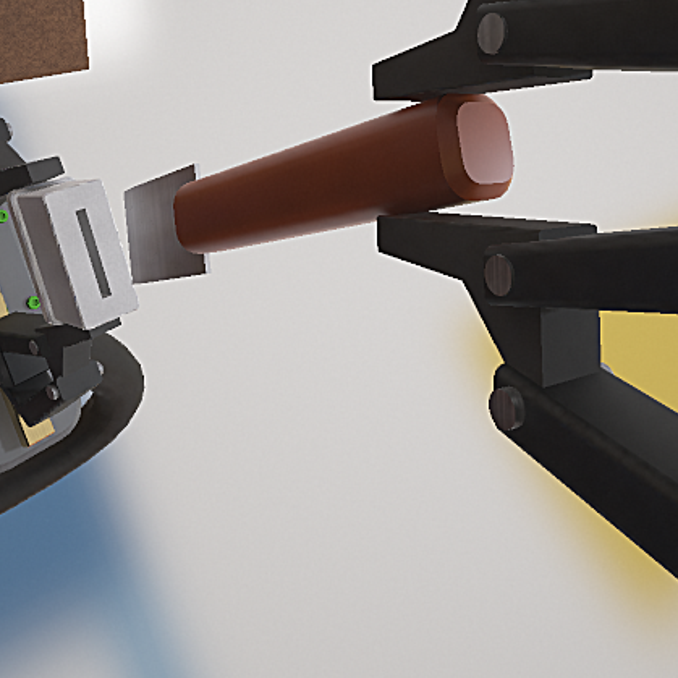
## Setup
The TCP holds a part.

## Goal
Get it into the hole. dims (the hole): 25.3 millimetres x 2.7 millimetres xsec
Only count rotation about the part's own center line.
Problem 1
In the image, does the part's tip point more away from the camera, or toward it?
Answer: Away
